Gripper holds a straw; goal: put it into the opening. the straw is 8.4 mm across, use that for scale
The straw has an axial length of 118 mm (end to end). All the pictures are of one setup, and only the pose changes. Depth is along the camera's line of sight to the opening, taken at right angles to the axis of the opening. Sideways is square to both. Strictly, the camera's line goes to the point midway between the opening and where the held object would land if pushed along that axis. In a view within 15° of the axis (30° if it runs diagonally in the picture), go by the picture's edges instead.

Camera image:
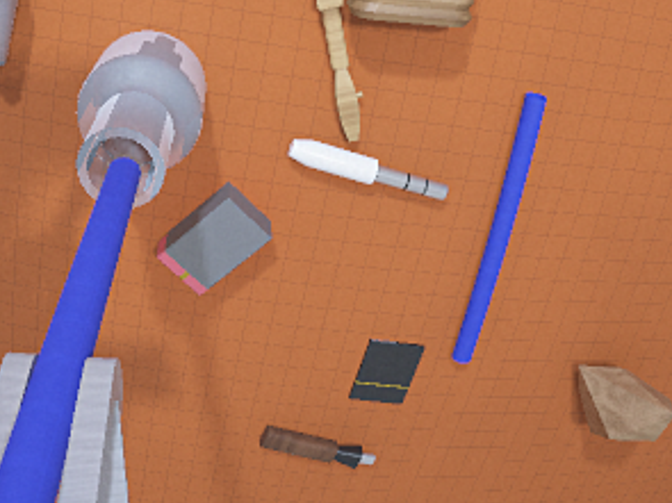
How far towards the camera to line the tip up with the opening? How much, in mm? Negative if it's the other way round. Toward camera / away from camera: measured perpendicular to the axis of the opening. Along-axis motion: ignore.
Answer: -5

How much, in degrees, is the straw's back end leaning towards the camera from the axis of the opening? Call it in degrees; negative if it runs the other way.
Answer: 0
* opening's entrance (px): [120, 168]
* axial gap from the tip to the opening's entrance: 12 mm

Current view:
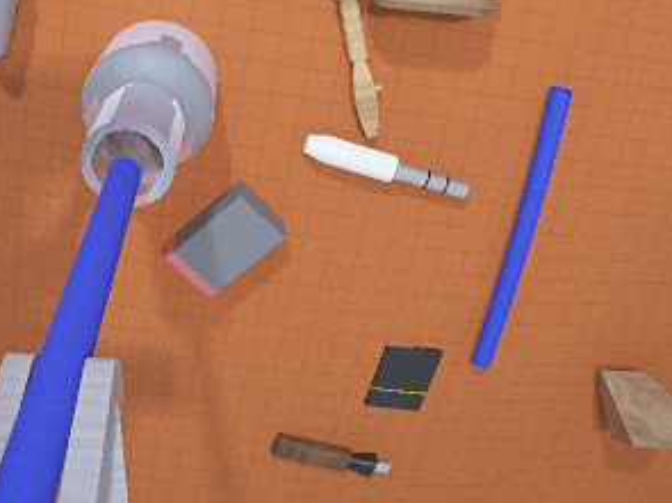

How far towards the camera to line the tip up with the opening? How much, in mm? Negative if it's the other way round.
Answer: +2
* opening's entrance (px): [127, 164]
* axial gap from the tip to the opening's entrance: 0 mm

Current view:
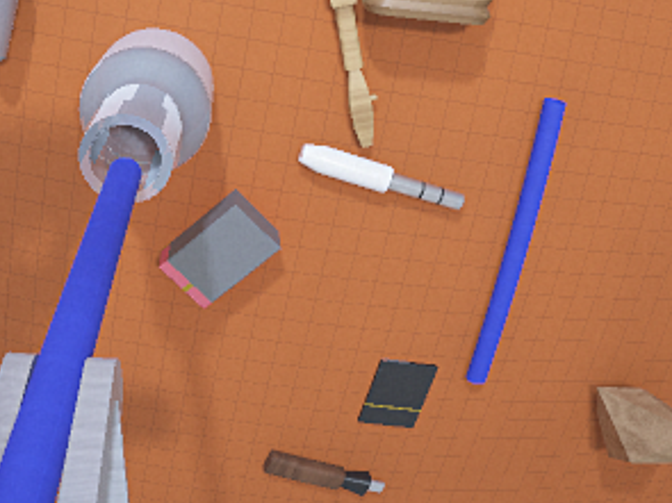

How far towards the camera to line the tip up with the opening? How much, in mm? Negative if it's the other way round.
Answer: +3

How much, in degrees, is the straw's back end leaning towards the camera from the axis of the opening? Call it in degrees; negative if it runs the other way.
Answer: -3
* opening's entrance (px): [125, 159]
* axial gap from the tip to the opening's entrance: 1 mm

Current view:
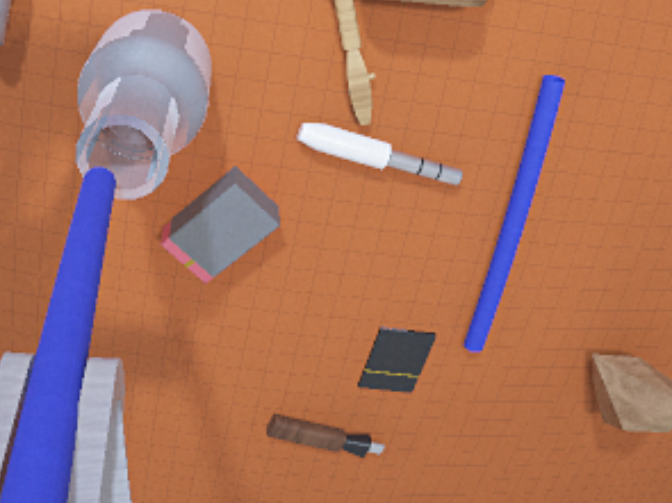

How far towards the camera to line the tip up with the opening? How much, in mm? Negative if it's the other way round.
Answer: +7

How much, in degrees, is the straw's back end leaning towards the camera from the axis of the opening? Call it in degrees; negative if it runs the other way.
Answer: +6
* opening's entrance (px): [121, 158]
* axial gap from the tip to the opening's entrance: 4 mm

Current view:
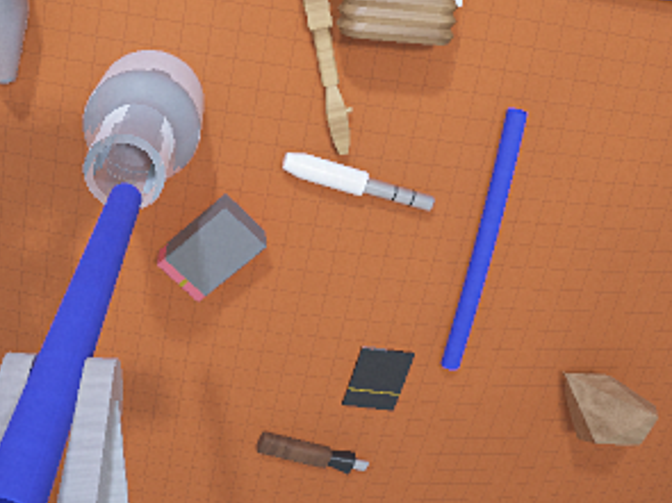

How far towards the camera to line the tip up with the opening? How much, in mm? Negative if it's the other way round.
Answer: -5

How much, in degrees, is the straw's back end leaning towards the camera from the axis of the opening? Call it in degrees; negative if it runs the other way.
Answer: +3
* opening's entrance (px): [124, 173]
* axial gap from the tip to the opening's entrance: 27 mm

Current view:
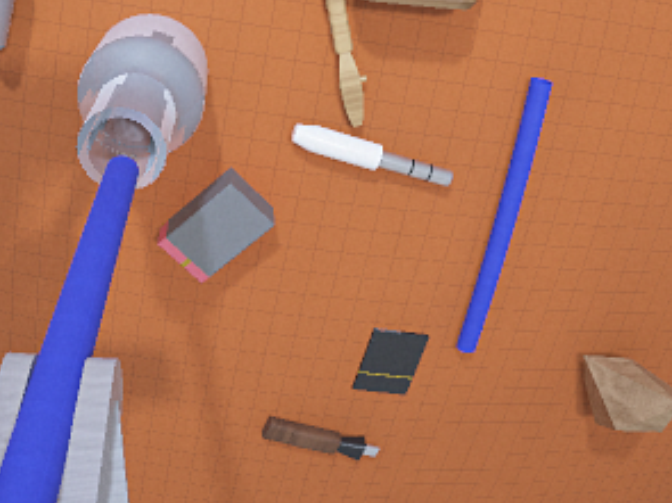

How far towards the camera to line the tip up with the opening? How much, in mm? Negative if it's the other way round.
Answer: +1

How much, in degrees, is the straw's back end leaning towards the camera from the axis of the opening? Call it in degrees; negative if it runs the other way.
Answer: 0
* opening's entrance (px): [121, 150]
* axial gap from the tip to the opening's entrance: 10 mm

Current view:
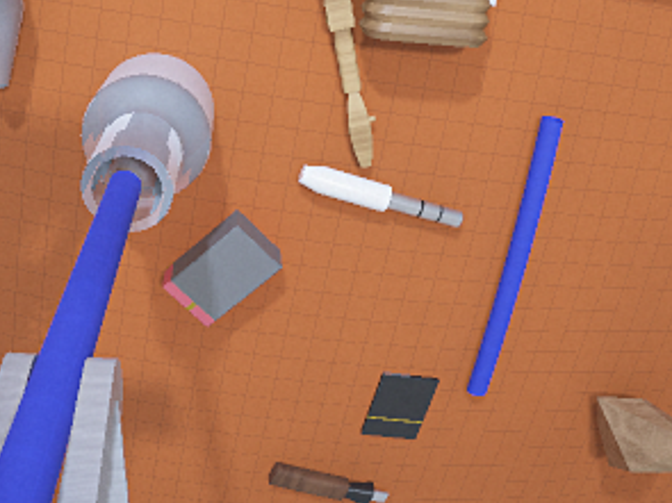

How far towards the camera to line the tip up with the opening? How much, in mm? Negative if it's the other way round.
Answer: -2

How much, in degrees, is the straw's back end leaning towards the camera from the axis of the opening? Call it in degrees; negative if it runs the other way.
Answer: 0
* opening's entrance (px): [126, 189]
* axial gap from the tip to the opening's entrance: 3 mm

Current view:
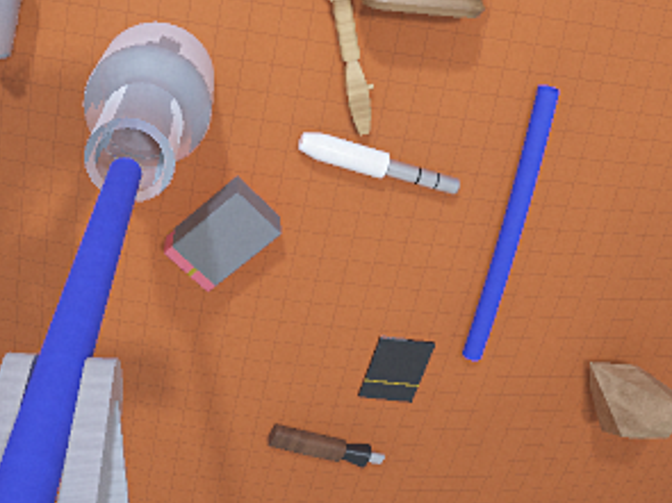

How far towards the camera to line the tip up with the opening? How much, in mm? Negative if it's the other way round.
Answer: 0

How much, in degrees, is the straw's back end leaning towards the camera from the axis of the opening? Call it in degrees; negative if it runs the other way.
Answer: 0
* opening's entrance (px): [129, 160]
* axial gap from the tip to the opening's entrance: 8 mm
